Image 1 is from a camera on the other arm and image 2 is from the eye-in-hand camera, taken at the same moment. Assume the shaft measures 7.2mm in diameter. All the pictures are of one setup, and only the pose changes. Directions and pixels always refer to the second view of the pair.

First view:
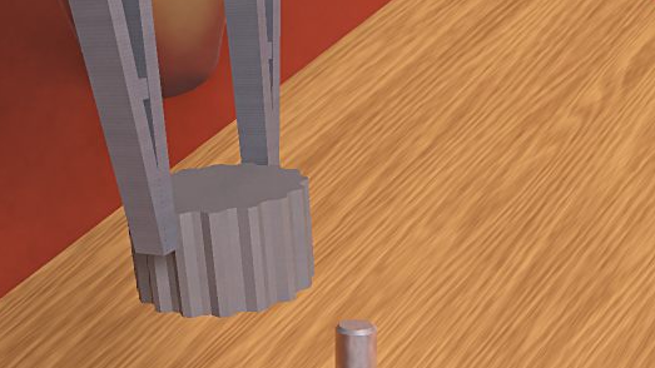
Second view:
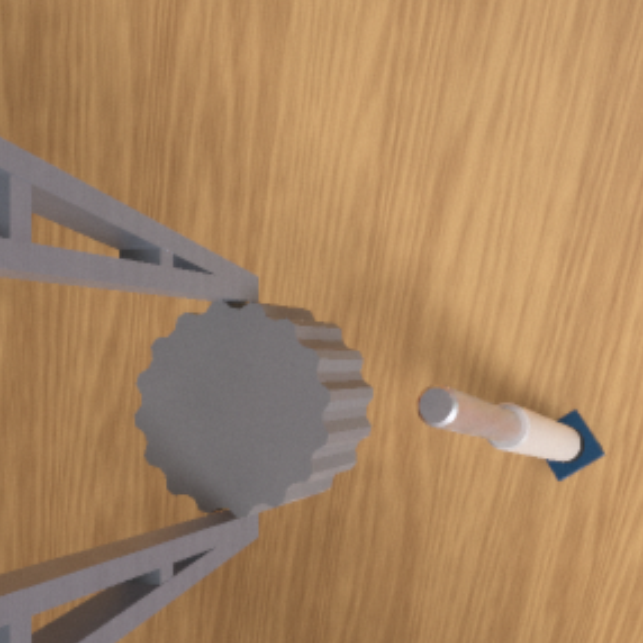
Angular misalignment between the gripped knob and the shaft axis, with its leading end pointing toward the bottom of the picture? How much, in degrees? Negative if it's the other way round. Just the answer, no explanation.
-7
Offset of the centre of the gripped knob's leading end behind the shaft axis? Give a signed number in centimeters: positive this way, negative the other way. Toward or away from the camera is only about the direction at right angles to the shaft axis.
2.47
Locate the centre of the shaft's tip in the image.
[436, 405]
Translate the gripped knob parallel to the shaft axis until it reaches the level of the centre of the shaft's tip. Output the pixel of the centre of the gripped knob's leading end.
[294, 406]

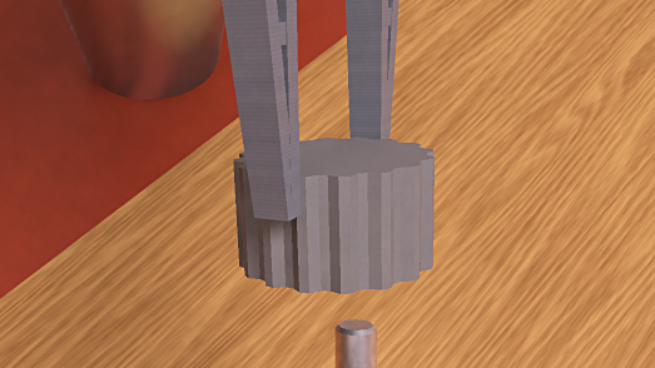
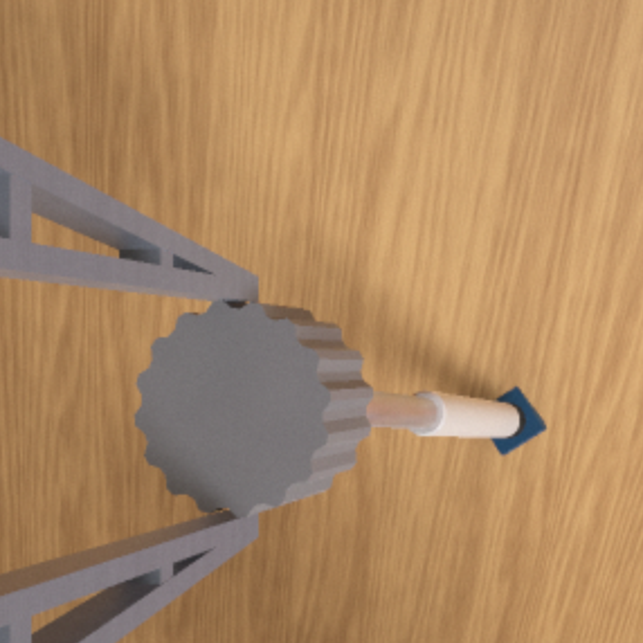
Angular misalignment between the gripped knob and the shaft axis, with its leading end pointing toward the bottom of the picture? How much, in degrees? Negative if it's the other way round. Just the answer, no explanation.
-4
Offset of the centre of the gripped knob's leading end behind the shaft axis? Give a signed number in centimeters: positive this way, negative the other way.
0.37
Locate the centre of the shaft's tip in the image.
[328, 404]
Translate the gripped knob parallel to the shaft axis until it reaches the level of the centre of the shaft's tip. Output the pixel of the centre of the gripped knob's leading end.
[309, 405]
